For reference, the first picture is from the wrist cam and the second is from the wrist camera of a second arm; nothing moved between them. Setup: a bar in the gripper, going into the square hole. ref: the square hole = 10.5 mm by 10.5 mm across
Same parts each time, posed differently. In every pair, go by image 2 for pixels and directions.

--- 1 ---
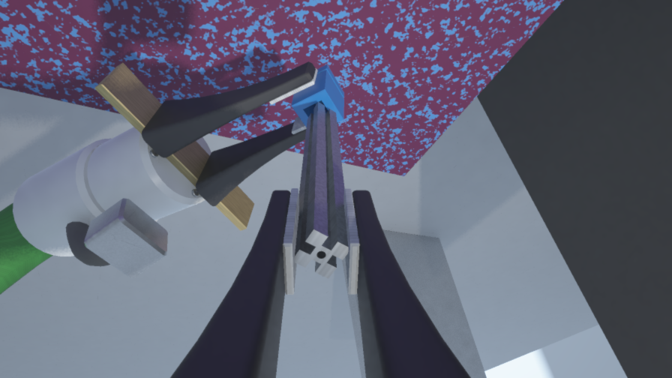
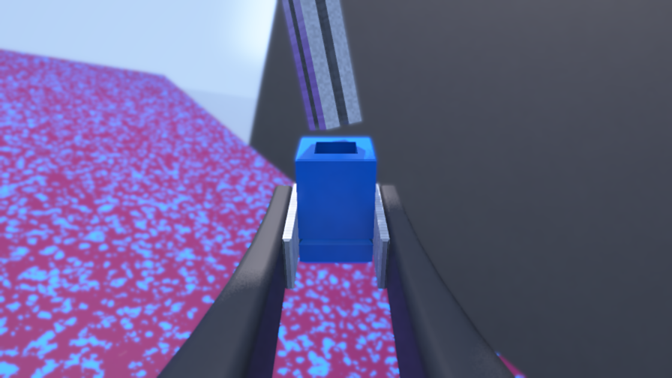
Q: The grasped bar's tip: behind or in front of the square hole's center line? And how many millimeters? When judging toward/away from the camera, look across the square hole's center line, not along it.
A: 2.6 mm behind
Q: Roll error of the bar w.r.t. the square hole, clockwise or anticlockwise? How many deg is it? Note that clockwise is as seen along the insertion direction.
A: 29 degrees anticlockwise
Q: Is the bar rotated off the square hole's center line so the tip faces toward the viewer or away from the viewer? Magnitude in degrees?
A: 10 degrees toward
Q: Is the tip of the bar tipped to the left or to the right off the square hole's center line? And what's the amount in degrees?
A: 11 degrees right
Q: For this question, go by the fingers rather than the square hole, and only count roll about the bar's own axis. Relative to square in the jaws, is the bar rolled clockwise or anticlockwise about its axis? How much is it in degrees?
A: 31 degrees clockwise
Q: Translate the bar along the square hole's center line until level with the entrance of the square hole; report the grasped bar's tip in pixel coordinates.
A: (335, 144)
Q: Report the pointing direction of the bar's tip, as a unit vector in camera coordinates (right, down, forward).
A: [0.20, 0.96, 0.22]
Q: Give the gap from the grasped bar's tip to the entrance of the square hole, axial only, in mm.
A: 4.9

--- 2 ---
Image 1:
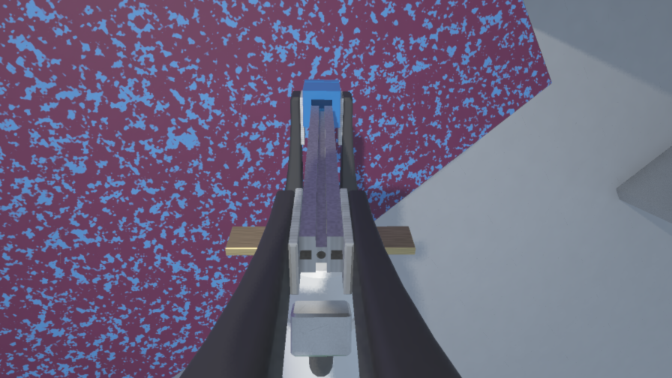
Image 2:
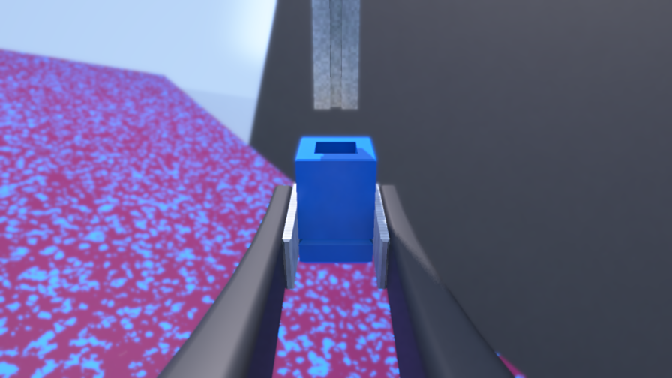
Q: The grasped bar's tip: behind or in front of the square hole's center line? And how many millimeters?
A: 0.0 mm
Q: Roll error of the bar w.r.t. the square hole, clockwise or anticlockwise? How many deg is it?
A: 0 degrees
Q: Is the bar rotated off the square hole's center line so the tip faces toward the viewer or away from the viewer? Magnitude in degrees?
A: 0 degrees
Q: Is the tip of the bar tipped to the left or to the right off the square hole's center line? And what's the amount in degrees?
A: 0 degrees
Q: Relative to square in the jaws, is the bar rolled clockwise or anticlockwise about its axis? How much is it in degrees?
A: 0 degrees
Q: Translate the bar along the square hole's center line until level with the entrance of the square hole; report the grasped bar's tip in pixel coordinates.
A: (336, 147)
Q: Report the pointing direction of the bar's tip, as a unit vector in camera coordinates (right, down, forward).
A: [0.00, 0.92, 0.39]
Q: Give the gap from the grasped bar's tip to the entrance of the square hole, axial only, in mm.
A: 10.7

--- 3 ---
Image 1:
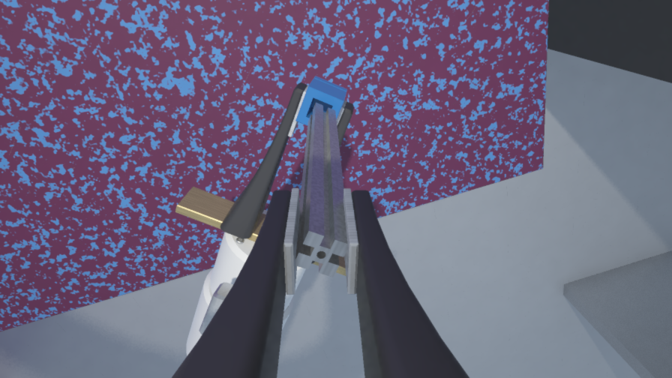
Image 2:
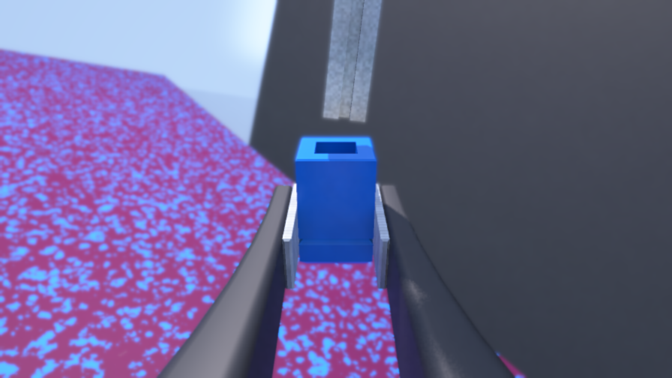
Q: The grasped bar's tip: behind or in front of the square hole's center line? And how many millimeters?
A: 0.7 mm behind
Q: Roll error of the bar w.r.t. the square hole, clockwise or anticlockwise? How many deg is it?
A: 1 degree clockwise
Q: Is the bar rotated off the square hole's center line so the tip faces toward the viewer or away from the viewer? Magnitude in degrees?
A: 2 degrees toward
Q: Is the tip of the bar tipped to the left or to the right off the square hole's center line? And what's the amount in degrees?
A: 6 degrees left
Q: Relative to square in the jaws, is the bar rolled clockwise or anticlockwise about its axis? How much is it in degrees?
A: 22 degrees clockwise
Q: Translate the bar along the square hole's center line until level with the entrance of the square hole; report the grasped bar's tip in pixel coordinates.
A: (343, 146)
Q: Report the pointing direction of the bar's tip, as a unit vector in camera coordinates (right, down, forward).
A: [-0.11, 0.93, 0.36]
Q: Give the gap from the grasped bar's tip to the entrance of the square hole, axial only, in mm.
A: 7.9
